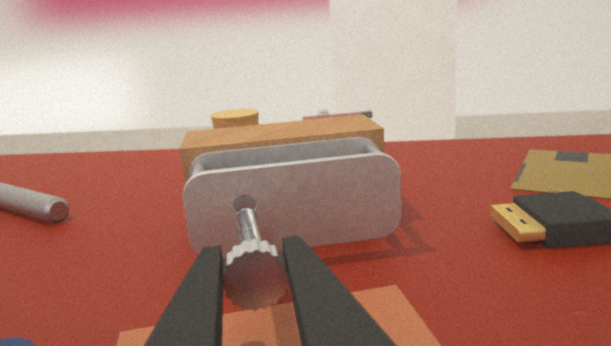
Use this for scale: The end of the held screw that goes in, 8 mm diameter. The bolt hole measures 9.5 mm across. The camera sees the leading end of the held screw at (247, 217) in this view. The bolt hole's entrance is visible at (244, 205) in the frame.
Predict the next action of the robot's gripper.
Move the held screw 0.6 mm to the left. Then push it straight in.
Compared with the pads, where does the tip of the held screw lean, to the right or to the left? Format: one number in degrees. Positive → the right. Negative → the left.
-1.3
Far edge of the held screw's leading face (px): (247, 226)
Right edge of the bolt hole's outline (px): (256, 204)
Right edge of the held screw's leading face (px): (257, 216)
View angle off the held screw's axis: 21.0°
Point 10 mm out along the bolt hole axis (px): (245, 214)
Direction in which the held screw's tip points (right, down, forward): [-0.17, -0.26, 0.95]
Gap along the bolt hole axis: 11.7 mm
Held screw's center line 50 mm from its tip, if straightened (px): (251, 281)
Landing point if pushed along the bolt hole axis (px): (246, 206)
